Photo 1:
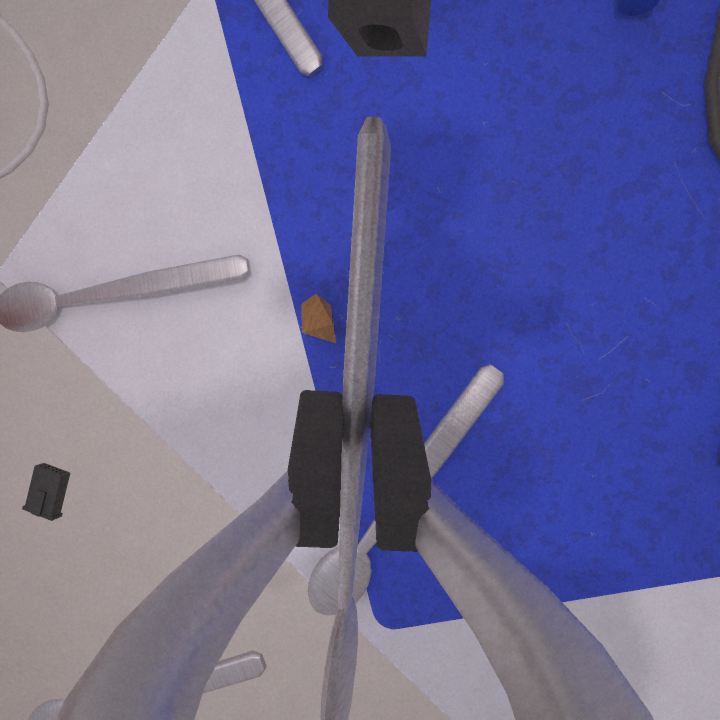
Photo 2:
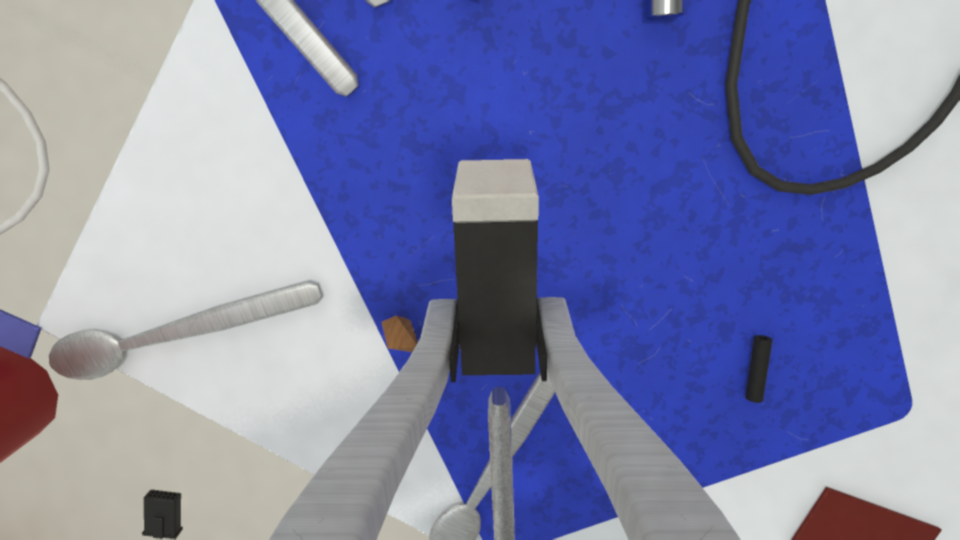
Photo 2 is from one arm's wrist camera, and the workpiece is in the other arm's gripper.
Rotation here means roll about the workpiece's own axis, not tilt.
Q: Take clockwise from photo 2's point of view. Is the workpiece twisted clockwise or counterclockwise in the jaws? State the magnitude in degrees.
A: 15° clockwise

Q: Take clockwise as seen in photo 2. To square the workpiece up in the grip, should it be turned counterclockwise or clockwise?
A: Counterclockwise
